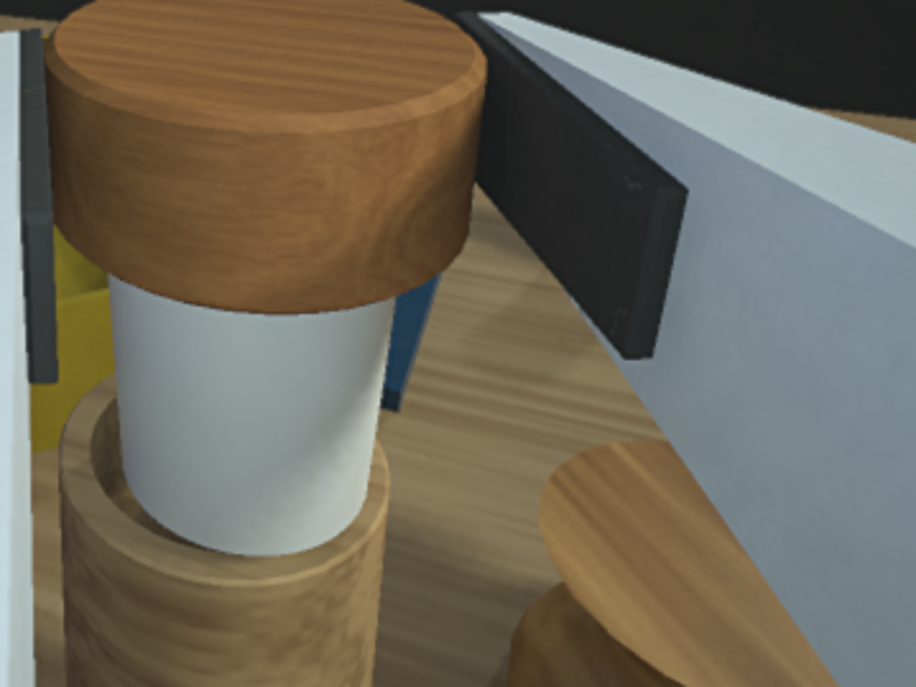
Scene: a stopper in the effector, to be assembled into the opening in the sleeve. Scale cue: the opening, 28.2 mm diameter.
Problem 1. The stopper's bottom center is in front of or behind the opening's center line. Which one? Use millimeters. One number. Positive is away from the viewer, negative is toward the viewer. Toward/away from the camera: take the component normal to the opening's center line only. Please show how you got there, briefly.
Bottom at [242, 460], opening at [219, 449]
Gap along the axis ≈ 2.3 mm
Pushed straight in, it lands at [241, 477]
Its miss has a component of 25.6 px toward the viewer
Scale that way ≈ 6.64 px/mm
Offset = 25.6 / 6.64 = 3.9 mm
=> -3.9
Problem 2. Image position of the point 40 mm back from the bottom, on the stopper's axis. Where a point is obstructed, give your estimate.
[254, 103]
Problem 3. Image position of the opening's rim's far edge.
[223, 369]
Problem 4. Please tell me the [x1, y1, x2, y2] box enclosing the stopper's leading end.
[122, 383, 367, 555]
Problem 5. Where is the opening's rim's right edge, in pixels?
[354, 463]
